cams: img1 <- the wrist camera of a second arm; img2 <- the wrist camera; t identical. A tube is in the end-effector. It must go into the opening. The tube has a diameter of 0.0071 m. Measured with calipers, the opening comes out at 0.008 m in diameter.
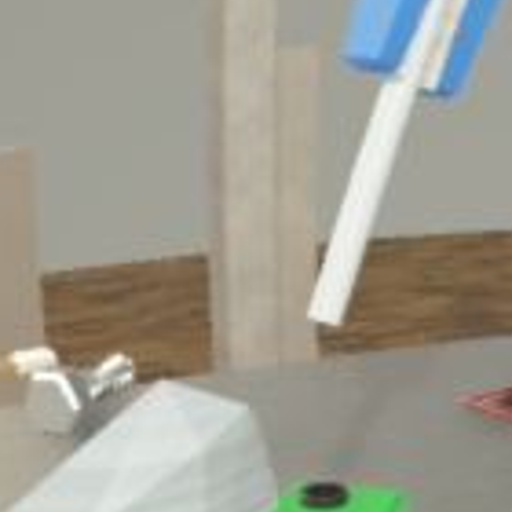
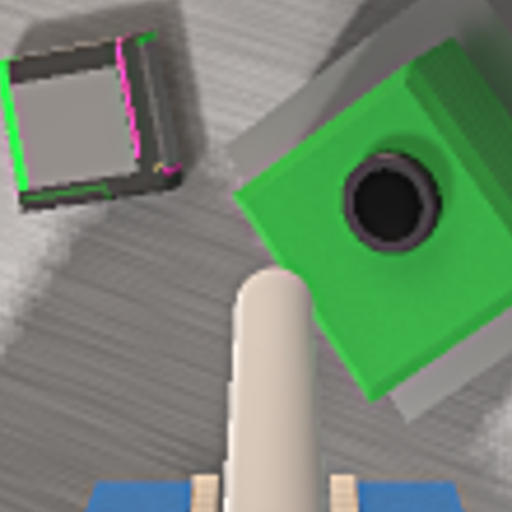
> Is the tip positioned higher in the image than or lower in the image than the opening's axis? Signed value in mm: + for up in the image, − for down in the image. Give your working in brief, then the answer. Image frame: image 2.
Tip at (274, 306), opening at (387, 205)
Gap along the axis ≈ 38.2 mm
Pushed straight in, it lands at (392, 208)
Its miss has a component of 3.2 px down in the image
Scale that way ≈ 9.15 px/mm
Offset = 3.2 / 9.15 = 0.3 mm
Final answer: -0.3
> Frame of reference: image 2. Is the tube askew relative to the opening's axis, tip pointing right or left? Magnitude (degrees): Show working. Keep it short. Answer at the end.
Tip at (274, 306)
30 mm back along its center line: (274, 443)
If it were straight, that would be at (140, 417)
The difference has a component of 125.9 px right
At about 12.29 px/mm, that's 125.9 / 12.29 = 10.2 mm
Its tail end leans asin(10.2 / 30) = 20° that way, so its tip points left
Final answer: left, 20 degrees
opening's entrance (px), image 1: (323, 490)
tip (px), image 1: (324, 320)
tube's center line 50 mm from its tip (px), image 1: (398, 93)
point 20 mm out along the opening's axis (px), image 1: (321, 403)
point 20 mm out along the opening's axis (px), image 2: (330, 251)
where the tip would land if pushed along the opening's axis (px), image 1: (326, 490)
